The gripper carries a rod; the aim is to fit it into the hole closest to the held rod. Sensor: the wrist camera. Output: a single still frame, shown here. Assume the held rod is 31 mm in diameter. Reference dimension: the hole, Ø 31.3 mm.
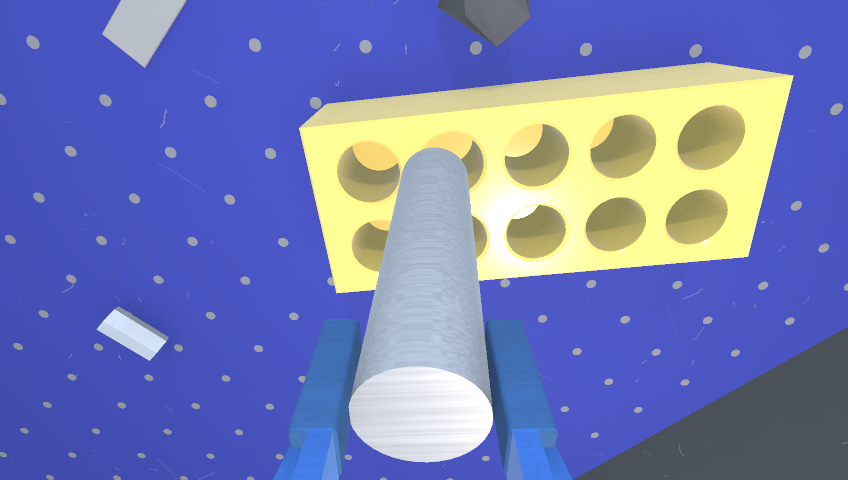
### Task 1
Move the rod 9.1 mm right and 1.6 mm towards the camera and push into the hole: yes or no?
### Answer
No. Tilt the rod's tail end 3 degrees right and 4 degrees towards the camera, pivoting on its tip. Then make that move, and slide it straight in.
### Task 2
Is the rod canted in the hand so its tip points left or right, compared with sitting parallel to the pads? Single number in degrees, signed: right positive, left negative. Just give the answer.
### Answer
3
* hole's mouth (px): (452, 165)
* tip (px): (434, 179)
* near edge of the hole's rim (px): (448, 134)
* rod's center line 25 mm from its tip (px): (433, 202)
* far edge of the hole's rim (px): (455, 195)
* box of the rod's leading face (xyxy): [401, 147, 467, 209]
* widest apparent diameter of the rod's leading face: 66 px
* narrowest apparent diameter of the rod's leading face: 61 px
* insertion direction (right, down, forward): [0.00, -0.44, 0.90]
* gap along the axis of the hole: 12.0 mm
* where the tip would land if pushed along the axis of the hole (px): (434, 171)
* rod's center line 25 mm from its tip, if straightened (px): (436, 198)
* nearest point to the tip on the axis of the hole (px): (453, 173)
